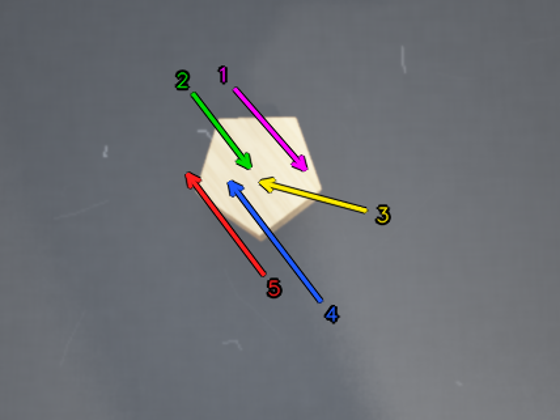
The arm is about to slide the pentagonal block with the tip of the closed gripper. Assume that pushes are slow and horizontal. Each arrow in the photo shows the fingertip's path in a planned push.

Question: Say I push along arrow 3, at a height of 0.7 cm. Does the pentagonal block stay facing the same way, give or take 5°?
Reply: Yes
